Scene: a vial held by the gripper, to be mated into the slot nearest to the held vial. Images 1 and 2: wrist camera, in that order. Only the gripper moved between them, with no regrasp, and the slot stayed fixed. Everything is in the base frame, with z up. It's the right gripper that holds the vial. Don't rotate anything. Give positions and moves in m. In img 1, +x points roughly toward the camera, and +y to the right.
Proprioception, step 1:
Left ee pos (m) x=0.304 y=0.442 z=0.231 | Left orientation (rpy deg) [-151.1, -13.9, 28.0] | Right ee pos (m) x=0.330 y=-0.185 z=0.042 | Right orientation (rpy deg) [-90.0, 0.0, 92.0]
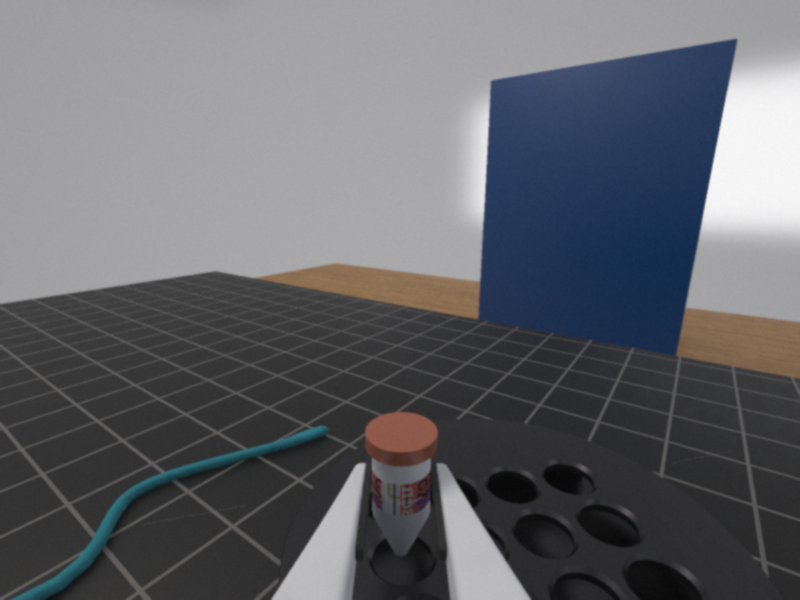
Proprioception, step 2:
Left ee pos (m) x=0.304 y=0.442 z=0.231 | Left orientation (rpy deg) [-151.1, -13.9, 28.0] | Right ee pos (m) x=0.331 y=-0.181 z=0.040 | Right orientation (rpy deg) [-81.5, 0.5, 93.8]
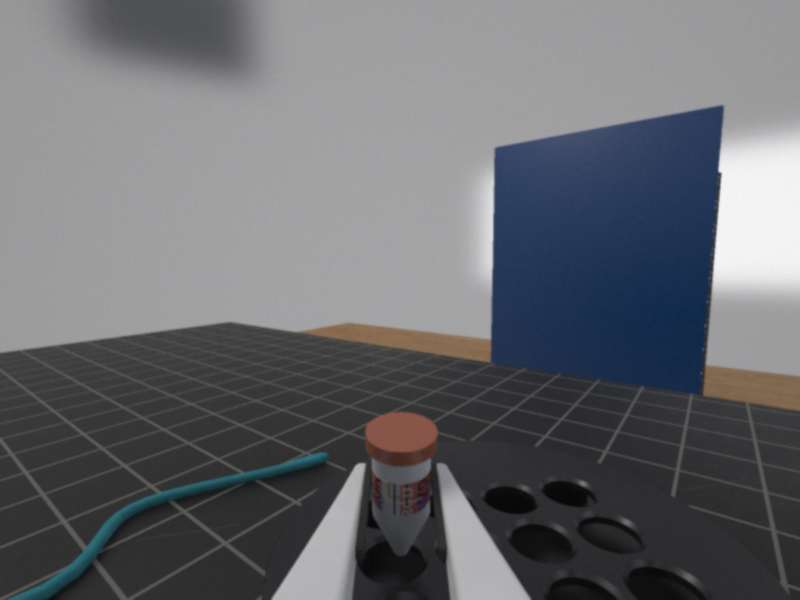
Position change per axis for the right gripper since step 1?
x=0.001 y=0.004 z=-0.002
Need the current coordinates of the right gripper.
x=0.331 y=-0.181 z=0.040
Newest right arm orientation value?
[-81.5, 0.5, 93.8]
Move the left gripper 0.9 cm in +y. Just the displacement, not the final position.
x=0.000 y=0.009 z=0.000
